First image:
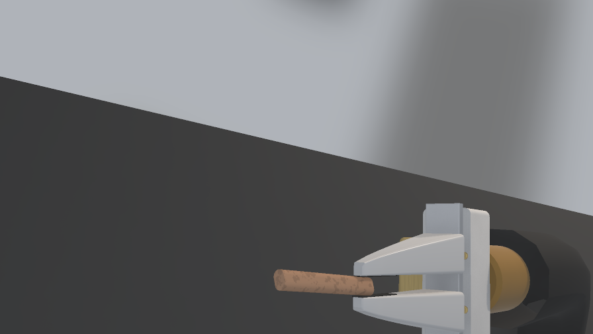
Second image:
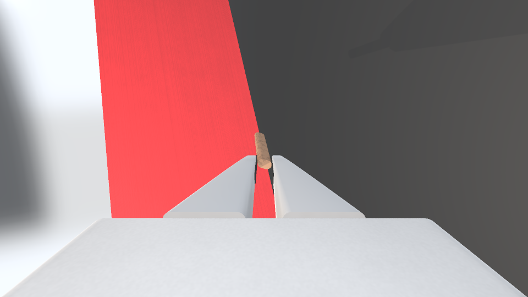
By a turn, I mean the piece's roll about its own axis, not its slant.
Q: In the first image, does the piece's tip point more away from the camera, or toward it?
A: toward

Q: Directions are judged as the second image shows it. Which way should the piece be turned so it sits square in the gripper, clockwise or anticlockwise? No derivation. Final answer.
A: anticlockwise

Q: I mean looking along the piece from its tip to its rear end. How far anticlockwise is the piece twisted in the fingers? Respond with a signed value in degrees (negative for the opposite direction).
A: +20
